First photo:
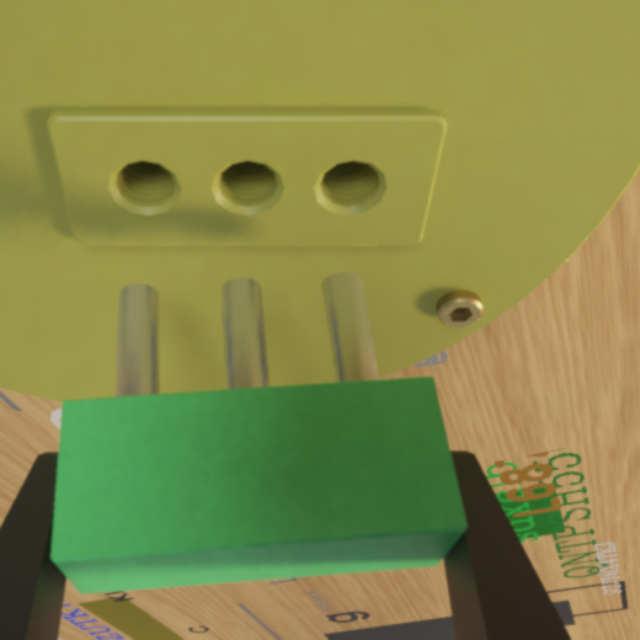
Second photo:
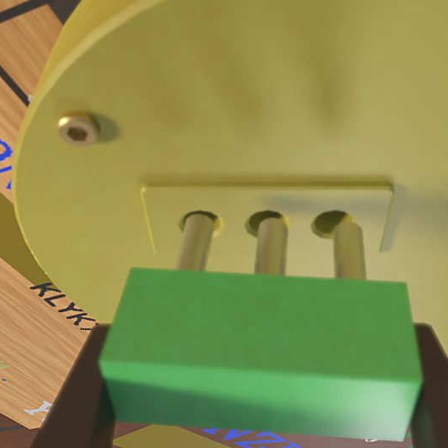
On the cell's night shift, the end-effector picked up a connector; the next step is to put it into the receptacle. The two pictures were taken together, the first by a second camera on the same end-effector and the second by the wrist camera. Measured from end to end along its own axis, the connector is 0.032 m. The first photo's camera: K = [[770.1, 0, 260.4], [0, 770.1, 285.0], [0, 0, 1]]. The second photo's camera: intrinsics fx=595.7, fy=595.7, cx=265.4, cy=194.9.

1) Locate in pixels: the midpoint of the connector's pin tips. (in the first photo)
[240, 288]
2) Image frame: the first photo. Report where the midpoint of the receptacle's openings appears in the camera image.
[247, 188]
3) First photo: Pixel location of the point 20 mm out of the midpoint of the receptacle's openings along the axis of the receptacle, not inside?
[246, 320]
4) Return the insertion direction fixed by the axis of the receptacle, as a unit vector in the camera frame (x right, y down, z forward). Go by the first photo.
[-0.01, -0.74, 0.67]
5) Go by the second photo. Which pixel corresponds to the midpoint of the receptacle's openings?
[267, 225]
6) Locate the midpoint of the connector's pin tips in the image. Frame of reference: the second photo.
[273, 228]
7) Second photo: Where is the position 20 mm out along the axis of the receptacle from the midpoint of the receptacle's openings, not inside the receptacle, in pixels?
[268, 322]
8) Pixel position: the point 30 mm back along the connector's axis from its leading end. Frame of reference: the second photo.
[259, 392]
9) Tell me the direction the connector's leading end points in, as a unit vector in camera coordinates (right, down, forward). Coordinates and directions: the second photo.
[0.07, -0.63, 0.78]
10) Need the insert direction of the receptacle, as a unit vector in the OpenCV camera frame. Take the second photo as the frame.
[-0.01, -0.74, 0.67]
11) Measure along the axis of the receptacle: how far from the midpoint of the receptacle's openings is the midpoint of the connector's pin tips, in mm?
8 mm
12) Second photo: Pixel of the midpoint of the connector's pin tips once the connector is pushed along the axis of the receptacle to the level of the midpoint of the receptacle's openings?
[272, 192]
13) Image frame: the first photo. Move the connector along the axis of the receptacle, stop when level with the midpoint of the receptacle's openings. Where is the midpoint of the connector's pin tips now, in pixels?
[241, 241]
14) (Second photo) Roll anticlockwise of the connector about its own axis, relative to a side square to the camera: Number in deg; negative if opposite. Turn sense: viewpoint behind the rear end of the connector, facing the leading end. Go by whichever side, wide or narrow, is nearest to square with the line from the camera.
2.7
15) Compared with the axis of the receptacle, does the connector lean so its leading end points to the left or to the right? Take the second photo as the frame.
right
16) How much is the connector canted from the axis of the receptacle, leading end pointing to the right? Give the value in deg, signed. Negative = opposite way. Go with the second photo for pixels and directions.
4.0
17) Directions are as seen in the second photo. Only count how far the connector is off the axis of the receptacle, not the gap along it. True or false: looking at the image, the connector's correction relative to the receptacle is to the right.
False
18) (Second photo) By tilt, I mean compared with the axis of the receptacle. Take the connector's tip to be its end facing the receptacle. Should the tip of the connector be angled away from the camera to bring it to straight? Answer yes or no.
no
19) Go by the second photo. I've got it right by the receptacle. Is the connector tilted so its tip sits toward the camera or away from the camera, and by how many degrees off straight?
Tip away from the camera, 8.7°
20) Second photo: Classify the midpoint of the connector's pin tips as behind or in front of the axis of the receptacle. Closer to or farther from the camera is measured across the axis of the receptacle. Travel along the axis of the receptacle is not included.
in front
